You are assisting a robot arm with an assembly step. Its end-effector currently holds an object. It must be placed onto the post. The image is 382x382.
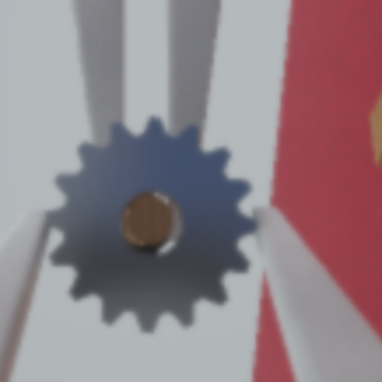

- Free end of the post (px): (150, 219)
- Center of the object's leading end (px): (151, 224)
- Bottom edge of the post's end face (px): (150, 243)
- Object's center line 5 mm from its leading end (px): (151, 223)
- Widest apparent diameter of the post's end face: 48 px
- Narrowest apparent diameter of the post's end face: 47 px
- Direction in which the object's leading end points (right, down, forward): [-0.01, 0.23, 0.97]
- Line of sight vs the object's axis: 2°
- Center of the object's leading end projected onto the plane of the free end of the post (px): (144, 227)

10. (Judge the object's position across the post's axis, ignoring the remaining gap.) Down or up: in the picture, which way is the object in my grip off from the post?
down

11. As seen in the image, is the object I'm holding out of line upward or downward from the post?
downward
